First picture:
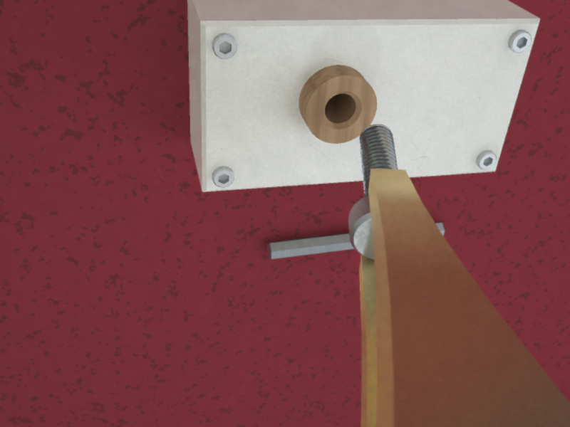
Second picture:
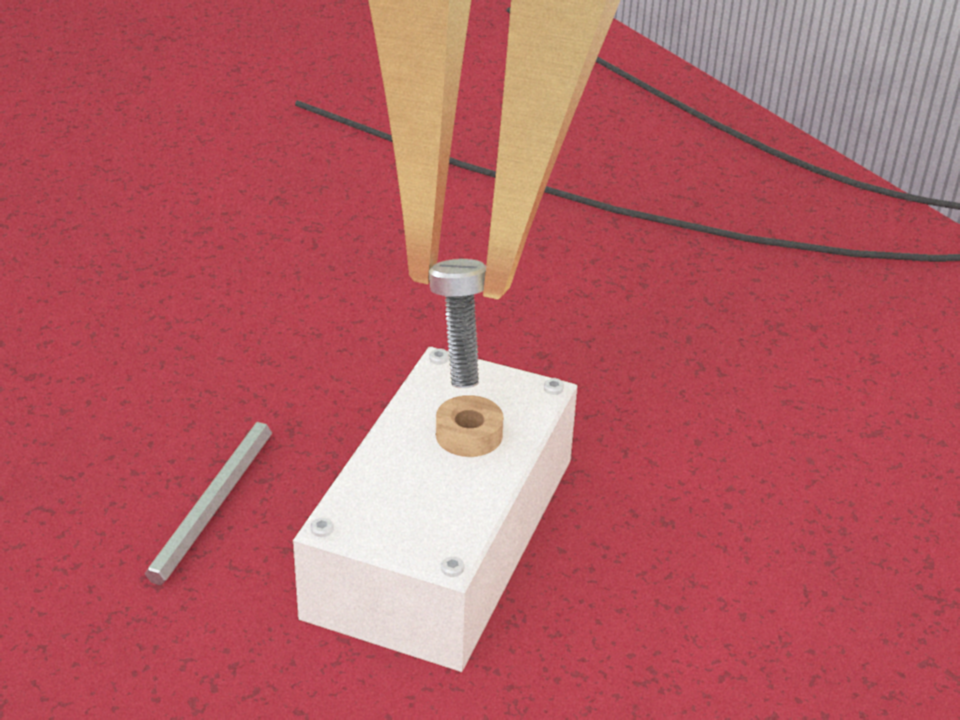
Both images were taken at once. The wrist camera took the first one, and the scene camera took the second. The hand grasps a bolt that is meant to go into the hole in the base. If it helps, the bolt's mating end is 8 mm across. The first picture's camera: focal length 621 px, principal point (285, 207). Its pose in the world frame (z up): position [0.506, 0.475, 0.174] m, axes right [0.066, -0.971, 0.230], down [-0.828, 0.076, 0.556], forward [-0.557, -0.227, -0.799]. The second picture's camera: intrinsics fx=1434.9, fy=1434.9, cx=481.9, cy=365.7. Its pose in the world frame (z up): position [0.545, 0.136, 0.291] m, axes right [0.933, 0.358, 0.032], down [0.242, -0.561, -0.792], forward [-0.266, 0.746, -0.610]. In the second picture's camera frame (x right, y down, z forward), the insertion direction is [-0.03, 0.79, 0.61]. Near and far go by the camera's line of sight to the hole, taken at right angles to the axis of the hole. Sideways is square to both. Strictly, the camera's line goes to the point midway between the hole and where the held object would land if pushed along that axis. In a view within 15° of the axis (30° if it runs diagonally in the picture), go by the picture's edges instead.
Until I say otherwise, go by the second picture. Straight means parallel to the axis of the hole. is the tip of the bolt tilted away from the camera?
no

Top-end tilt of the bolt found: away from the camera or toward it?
The top end is tilted 17° away from the camera.

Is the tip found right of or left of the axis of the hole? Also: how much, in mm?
Left, 1.5 mm

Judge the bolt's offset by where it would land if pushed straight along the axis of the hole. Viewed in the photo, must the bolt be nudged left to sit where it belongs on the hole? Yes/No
No

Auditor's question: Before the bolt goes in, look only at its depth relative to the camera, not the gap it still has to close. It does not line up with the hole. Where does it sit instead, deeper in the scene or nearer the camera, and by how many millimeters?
Nearer the camera, 3.7 mm

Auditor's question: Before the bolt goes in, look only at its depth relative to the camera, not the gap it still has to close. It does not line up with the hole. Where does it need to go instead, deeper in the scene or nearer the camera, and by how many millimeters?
Deeper in the scene, 3.7 mm
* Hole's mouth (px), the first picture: (341, 110)
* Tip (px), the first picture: (376, 136)
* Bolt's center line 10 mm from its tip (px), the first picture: (379, 164)
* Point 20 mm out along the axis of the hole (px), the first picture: (368, 148)
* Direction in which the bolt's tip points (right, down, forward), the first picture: [0.03, -0.70, 0.71]
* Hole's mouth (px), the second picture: (469, 416)
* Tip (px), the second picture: (465, 383)
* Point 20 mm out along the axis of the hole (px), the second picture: (471, 358)
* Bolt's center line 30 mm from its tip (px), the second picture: (458, 276)
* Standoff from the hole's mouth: 14.3 mm
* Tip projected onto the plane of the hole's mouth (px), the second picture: (463, 424)
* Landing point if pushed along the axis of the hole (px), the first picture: (356, 110)
